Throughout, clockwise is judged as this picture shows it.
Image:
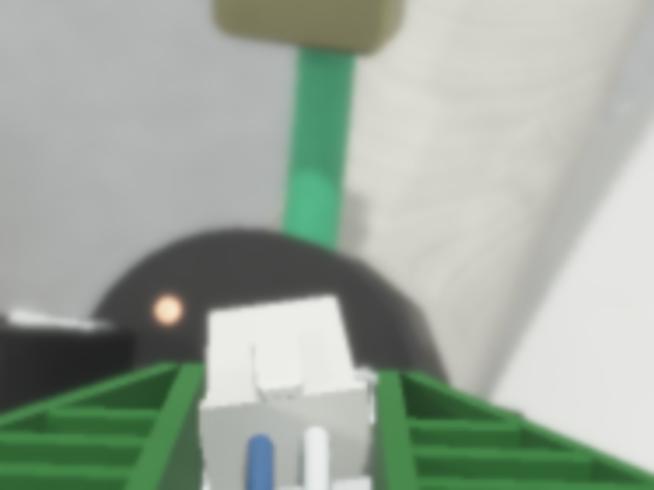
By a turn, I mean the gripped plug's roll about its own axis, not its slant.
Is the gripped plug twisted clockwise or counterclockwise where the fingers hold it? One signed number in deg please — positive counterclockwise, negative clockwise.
9
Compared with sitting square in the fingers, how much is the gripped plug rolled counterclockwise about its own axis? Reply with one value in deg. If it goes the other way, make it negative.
9
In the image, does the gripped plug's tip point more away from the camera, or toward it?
away
